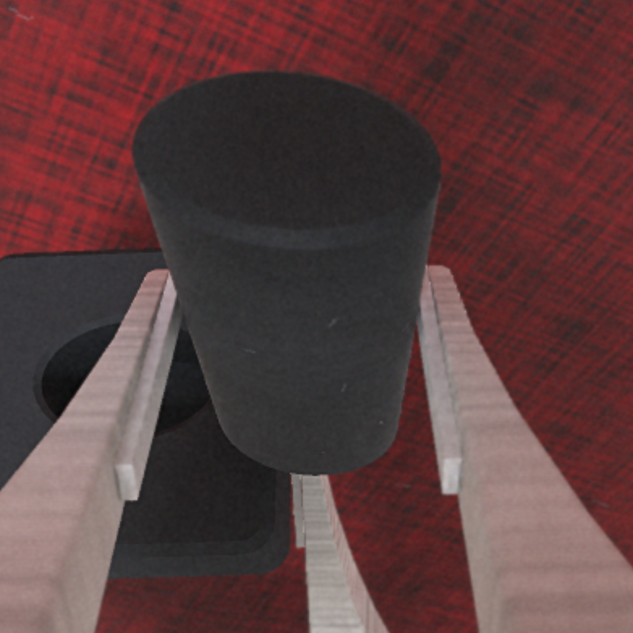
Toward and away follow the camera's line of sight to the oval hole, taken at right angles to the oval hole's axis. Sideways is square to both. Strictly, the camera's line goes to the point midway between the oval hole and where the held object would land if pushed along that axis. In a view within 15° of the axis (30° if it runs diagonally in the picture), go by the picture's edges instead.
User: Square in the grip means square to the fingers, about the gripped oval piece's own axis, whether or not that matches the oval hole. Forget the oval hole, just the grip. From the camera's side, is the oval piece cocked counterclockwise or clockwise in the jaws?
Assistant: clockwise

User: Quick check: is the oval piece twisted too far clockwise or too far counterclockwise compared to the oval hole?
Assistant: clockwise

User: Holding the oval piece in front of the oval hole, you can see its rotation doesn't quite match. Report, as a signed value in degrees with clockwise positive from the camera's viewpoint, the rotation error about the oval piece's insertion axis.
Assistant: +9 degrees

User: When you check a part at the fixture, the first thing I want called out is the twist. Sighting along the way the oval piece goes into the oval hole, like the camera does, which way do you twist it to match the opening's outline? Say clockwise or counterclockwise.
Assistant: counterclockwise

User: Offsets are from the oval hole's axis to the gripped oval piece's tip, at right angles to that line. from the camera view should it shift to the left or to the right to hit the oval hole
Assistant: to the left

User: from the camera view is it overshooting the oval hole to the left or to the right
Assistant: to the right

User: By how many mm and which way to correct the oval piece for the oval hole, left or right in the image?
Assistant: 20.7 mm left

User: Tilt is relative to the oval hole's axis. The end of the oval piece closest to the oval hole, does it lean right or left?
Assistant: It leans left.

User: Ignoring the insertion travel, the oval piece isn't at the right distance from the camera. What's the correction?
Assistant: Move it farther from the camera.

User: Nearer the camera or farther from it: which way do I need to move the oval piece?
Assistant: Farther from it.
